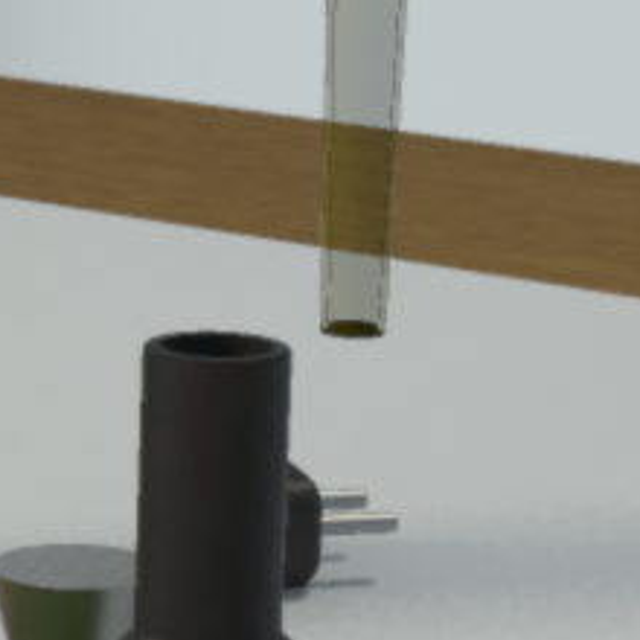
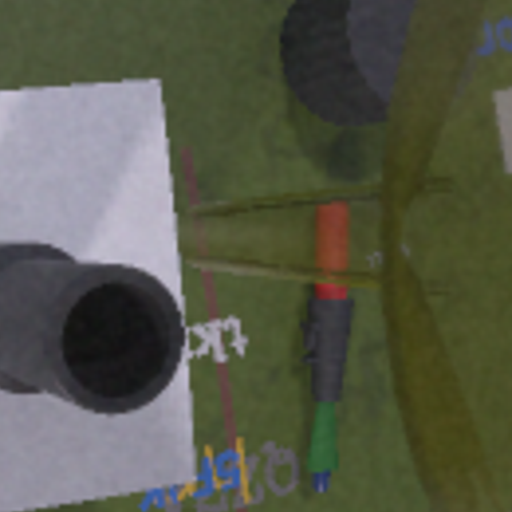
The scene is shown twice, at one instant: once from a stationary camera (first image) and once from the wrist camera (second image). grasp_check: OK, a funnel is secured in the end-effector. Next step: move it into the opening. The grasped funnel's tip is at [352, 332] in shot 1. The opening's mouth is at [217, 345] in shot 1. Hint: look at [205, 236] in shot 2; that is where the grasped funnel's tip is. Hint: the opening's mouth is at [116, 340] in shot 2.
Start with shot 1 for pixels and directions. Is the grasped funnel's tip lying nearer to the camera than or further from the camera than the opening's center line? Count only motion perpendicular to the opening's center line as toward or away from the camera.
nearer
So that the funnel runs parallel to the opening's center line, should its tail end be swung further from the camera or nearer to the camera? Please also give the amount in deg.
0 deg
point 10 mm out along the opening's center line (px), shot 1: [220, 255]
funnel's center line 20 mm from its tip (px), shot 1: [360, 150]
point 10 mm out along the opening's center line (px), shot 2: [150, 348]
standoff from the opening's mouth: 2.3 mm
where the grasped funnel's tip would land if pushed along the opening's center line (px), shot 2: [197, 236]
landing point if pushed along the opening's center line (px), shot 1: [351, 352]
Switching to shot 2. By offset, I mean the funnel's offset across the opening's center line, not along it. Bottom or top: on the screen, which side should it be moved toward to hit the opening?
bottom
